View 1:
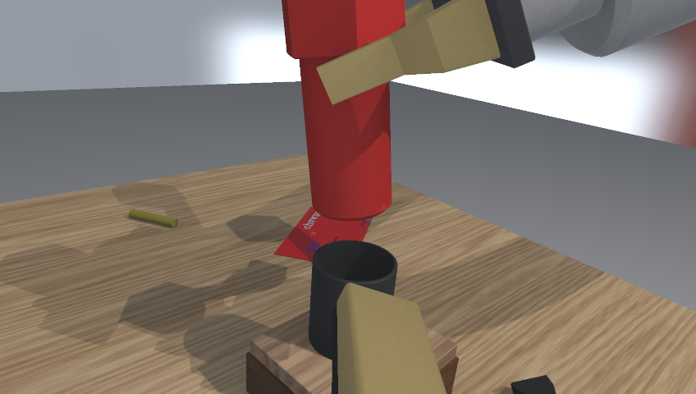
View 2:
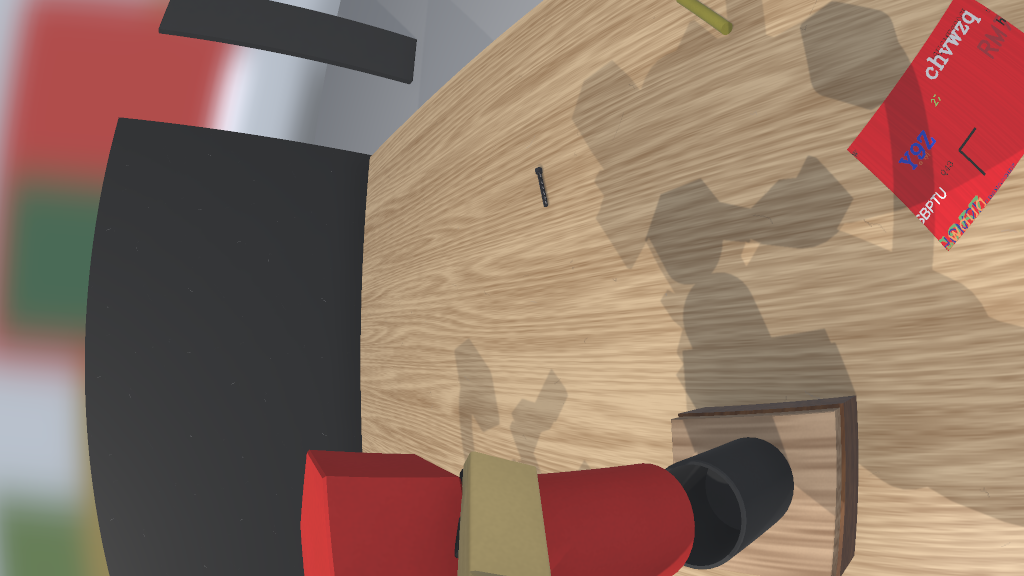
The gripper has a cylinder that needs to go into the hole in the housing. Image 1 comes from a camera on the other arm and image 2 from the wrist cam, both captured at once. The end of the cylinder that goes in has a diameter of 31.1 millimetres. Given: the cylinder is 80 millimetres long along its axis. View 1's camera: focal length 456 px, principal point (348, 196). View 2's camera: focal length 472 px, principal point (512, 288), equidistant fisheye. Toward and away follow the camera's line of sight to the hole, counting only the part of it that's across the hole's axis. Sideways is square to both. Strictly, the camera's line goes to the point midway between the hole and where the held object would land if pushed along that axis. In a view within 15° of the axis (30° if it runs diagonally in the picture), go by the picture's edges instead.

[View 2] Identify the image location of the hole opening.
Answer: (693, 516)
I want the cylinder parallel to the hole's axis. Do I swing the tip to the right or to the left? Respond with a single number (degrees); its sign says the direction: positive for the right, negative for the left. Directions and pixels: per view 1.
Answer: -8
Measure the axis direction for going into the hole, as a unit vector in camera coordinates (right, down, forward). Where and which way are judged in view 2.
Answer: [0.81, 0.07, 0.59]
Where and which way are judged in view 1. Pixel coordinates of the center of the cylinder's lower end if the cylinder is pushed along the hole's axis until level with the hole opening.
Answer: (347, 254)
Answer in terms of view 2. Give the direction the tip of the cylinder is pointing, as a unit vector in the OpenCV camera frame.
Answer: [0.86, 0.15, 0.49]
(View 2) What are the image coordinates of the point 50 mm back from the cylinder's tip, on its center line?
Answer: (469, 555)
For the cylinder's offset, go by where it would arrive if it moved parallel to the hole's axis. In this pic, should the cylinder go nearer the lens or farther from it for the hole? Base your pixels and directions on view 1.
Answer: Nearer
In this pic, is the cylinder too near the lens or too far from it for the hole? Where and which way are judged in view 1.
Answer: Too far
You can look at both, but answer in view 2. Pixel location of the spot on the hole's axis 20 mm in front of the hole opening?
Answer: (651, 537)
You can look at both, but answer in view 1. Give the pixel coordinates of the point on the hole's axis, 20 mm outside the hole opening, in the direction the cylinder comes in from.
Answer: (359, 214)
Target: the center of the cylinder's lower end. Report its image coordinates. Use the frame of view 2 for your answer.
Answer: (651, 521)
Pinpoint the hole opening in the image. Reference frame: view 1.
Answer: (355, 259)
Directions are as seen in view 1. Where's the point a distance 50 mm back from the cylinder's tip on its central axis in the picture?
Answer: (344, 75)
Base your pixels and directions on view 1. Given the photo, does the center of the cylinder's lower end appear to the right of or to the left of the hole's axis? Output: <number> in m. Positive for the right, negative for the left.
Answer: -0.0032
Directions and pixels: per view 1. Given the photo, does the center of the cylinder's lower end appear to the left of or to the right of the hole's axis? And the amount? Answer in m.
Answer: left, 0.0032 m
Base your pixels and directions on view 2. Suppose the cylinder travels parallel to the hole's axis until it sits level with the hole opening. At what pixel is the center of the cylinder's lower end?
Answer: (695, 500)
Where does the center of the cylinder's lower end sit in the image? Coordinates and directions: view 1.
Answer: (352, 206)
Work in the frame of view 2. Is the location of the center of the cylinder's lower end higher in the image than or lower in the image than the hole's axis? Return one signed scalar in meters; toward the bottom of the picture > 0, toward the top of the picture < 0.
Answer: -0.0040
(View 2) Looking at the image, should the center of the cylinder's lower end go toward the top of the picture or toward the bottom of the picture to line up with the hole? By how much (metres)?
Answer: down, 0.0040 m
